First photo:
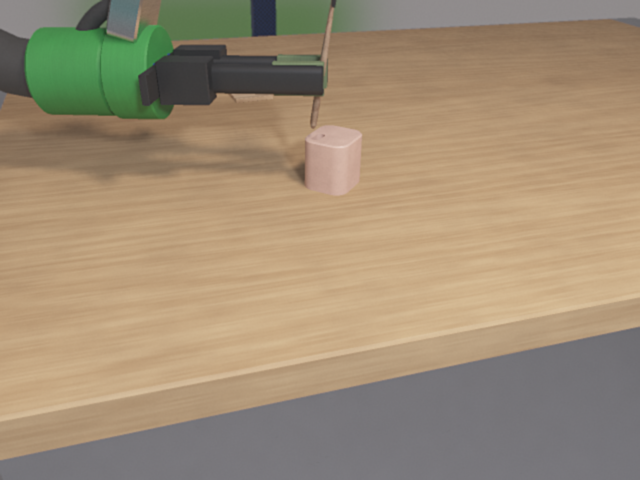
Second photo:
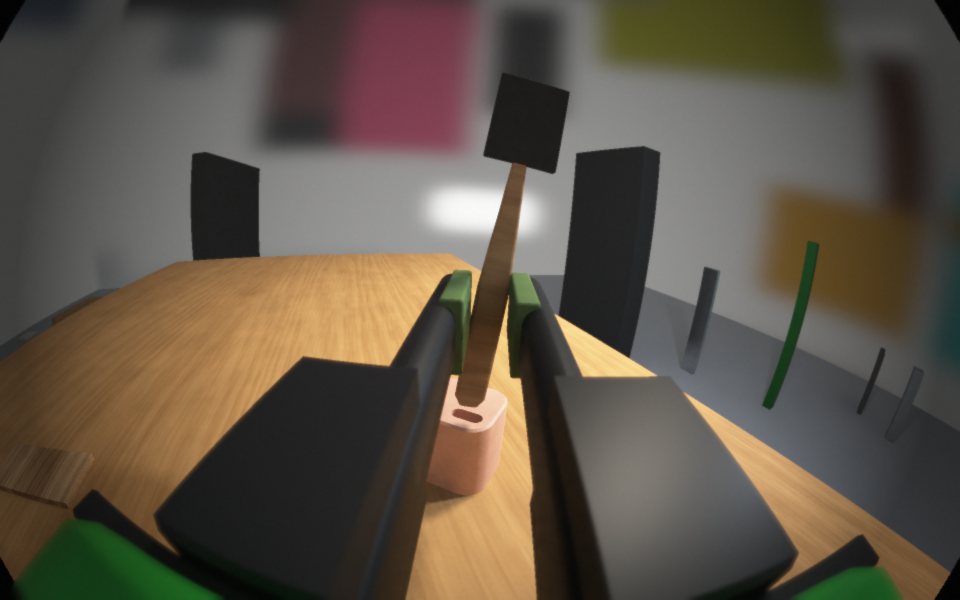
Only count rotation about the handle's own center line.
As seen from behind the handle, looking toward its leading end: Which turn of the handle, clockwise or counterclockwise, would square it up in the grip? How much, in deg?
Clockwise, 8 degrees
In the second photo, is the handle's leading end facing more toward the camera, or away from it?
Away
